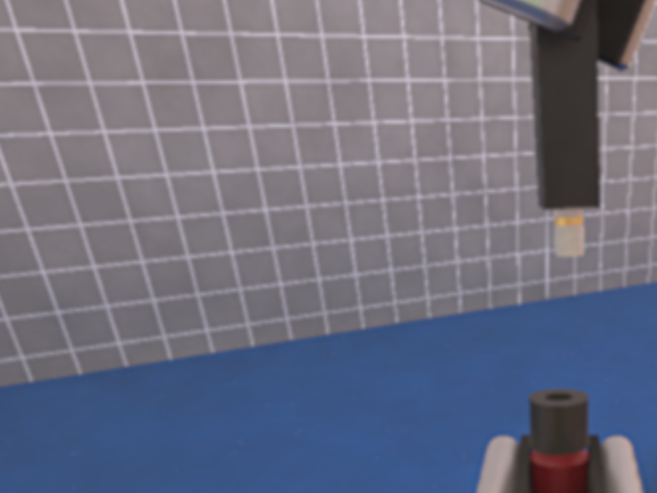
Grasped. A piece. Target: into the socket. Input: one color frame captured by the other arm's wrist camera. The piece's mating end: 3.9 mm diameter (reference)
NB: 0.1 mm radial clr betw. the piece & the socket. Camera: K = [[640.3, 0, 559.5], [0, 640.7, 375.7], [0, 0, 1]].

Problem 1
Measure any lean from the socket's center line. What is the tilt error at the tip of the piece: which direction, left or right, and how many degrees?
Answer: Right, 1.7°
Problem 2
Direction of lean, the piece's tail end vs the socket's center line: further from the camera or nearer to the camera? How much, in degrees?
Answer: Nearer, 4.0°
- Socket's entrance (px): (558, 396)
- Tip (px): (570, 254)
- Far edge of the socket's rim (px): (558, 392)
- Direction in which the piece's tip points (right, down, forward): [0.04, 0.94, 0.33]
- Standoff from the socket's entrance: 20.9 mm
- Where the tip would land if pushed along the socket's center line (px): (571, 398)
